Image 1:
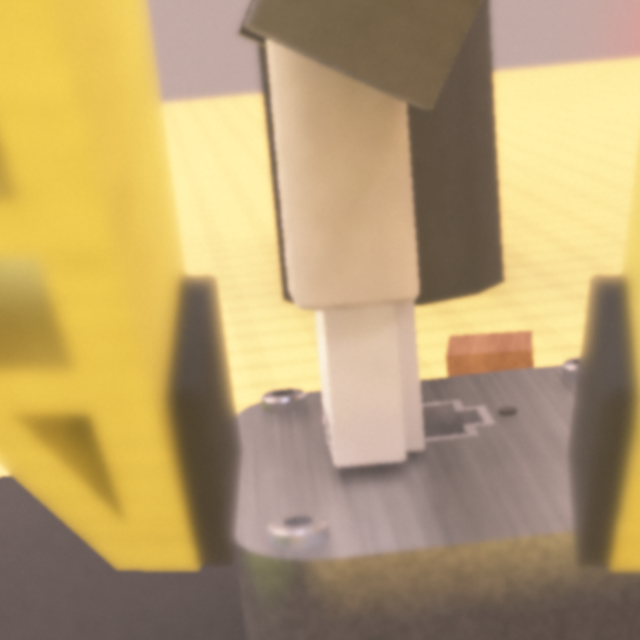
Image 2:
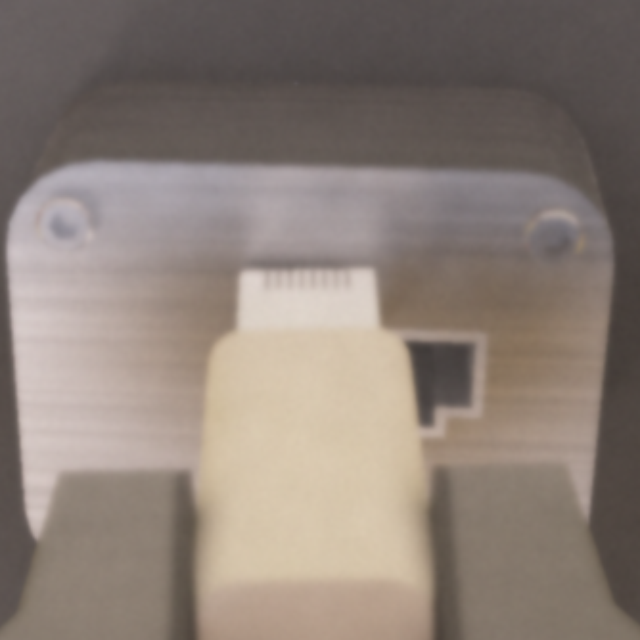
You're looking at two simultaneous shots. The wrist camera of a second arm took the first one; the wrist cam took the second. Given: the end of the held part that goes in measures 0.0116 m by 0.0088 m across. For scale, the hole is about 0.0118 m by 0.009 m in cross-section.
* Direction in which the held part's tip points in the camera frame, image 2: [0.01, -0.47, 0.88]
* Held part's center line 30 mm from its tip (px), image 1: [339, 134]
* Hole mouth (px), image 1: [426, 421]
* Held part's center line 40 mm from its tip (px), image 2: [313, 568]

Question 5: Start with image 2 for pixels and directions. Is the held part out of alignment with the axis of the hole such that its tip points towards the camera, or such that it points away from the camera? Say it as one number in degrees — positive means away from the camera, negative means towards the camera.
-1.0

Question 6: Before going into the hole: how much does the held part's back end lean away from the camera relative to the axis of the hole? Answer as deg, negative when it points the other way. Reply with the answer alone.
1.0
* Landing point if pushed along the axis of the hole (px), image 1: [365, 455]
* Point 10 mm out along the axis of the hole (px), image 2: [409, 429]
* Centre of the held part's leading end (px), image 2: [307, 302]

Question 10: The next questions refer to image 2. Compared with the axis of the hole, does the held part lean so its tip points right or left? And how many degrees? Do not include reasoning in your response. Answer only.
Left, 2.9°
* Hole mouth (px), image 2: [408, 373]
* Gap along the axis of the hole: 0.5 mm
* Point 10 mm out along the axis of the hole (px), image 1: [419, 326]

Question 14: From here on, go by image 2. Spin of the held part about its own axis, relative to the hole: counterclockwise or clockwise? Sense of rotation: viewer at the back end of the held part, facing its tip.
Counterclockwise

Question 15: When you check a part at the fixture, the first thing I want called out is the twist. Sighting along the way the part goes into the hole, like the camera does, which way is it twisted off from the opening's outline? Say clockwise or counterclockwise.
counterclockwise

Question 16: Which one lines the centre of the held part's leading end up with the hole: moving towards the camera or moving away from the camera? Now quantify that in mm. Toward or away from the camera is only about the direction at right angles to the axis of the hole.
Away, 7.1 mm
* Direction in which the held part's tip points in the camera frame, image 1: [0.07, 0.97, 0.24]
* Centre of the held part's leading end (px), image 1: [364, 450]
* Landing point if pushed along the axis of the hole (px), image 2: [307, 300]

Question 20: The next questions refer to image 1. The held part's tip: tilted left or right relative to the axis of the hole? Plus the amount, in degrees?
Left, 0.8°
